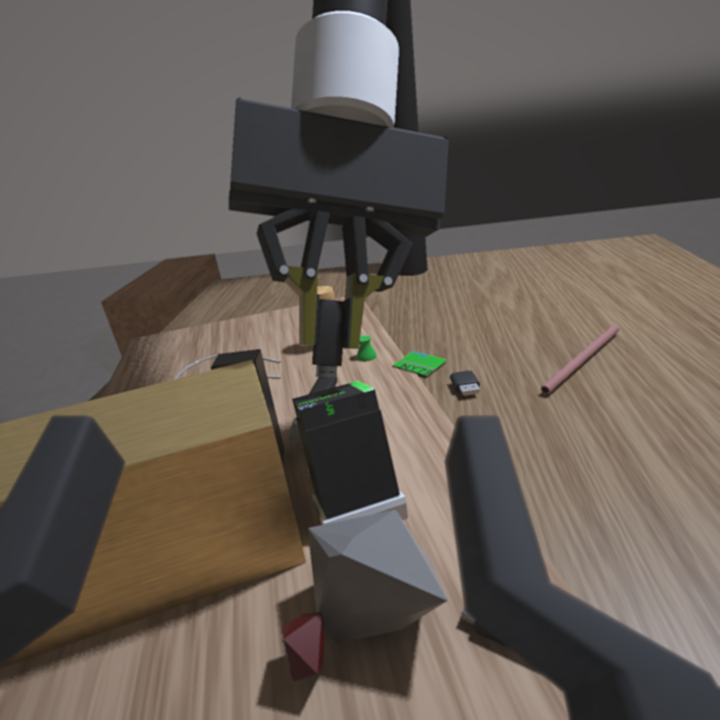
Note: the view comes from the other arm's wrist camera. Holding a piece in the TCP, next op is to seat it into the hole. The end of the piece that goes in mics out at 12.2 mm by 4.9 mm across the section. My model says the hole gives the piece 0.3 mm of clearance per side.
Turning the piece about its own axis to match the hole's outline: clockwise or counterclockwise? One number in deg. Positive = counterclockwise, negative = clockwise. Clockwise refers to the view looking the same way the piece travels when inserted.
-1
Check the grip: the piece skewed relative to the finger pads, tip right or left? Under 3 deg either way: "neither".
neither
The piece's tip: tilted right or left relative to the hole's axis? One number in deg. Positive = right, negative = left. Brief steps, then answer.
Tip at (326, 377)
30 mm back along its center line: (329, 327)
If it were straight, that would be at (314, 328)
The difference has a component of 15.0 px right
At about 1.7 px/mm, that's 15.0 / 1.7 = 8.8 mm
Its rear end leans asin(8.8 / 30) = 17° that way, so its tip points left
Answer: -17
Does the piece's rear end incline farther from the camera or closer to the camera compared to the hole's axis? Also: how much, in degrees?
7 deg farther
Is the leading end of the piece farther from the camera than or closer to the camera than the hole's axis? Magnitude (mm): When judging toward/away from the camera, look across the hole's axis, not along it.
Hard to tell from this view: probably between 11.0 mm closer and 3.0 mm farther. A closer look or another angle would help.
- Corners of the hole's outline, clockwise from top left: (319, 395), (340, 390), (342, 391), (321, 397)
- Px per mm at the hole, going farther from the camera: 0.3
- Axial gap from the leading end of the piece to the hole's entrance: 10.1 mm
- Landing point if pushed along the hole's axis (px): (330, 393)
